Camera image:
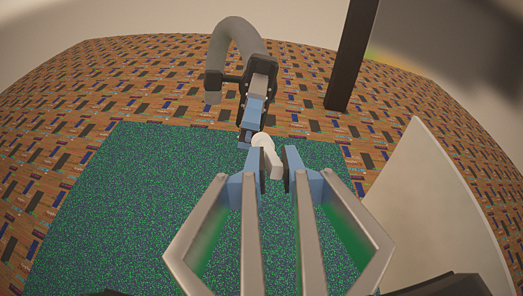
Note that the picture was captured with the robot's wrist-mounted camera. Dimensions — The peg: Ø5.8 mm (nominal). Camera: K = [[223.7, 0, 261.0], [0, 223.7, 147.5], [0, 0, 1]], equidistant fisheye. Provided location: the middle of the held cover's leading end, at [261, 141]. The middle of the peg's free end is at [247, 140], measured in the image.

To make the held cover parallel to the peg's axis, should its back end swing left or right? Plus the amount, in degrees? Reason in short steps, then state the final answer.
Leading end at [261, 141]
50 mm back along its center line: [274, 166]
If it were straight, that would be at [260, 169]
The difference has a component of 13.5 px right
At about 1.48 px/mm, that's 13.5 / 1.48 = 9.1 mm
Its back end leans asin(9.1 / 50) = 10° that way, so its leading end points left
Answer: left, 10°

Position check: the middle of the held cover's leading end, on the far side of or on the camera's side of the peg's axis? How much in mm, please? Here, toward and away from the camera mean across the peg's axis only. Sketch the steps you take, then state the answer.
Leading end at [261, 141], peg at [247, 140]
Gap along the axis ≈ 8.7 mm
Pushed straight on, it lands at [261, 137]
Its miss has a component of 3.8 px towards the camera
Scale that way ≈ 1.02 px/mm
Offset = 3.8 / 1.02 = 3.7 mm
Answer: camera's side, 3.7 mm

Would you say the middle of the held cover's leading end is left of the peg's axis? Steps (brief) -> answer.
Leading end at [261, 141], peg at [247, 140]
Gap along the axis ≈ 8.7 mm
Pushed straight on, it lands at [261, 137]
Its miss has a component of 13.0 px right
Scale that way ≈ 1.09 px/mm
Offset = 13.0 / 1.09 = 11.9 mm
Answer: no

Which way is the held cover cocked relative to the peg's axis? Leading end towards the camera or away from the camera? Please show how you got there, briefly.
Leading end at [261, 141]
50 mm back along its center line: [274, 166]
If it were straight, that would be at [260, 169]
The difference has a component of 3.0 px towards the camera
At about 1.3 px/mm, that's 3.0 / 1.3 = 2.3 mm
Its back end leans asin(2.3 / 50) = 3° that way, so its leading end points away from the camera
Answer: away

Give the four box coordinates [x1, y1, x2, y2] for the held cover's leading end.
[251, 131, 270, 150]

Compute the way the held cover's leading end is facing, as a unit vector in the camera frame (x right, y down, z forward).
[-0.18, -0.37, 0.91]

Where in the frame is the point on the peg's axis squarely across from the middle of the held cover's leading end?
[247, 144]

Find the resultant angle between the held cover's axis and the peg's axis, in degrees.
11°
